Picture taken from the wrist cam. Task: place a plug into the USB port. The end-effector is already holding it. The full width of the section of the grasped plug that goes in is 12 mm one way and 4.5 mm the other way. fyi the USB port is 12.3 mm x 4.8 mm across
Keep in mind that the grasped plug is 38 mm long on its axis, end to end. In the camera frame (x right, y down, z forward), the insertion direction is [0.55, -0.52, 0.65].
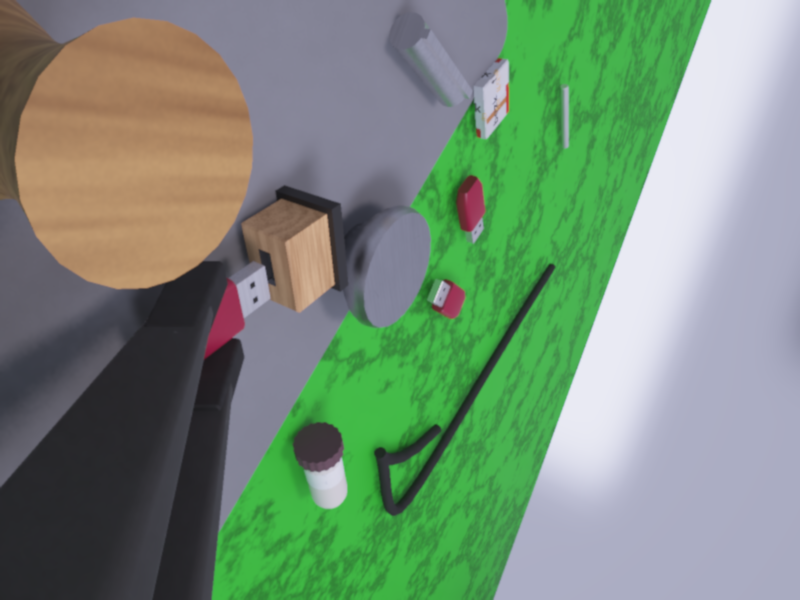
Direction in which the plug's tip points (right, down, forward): [0.55, -0.52, 0.65]

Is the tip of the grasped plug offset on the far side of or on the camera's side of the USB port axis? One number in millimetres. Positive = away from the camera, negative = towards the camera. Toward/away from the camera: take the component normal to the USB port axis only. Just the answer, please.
-2
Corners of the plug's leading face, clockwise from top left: [253, 260], [265, 265], [271, 298], [259, 293]
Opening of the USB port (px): [267, 268]
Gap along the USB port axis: 5 mm
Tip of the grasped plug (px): [262, 279]

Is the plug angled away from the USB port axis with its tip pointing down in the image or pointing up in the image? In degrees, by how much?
0 deg
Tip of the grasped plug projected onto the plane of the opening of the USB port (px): [275, 270]
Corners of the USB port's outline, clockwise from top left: [258, 248], [270, 253], [276, 287], [264, 282]

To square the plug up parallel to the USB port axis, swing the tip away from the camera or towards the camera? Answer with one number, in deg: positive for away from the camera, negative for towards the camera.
0
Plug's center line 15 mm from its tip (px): [223, 307]

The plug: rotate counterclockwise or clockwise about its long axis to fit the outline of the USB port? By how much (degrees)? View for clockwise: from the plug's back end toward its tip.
Counterclockwise, 1 deg

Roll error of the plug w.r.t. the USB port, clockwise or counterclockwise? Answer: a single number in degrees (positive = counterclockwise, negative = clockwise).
-1
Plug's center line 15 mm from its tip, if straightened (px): [223, 307]
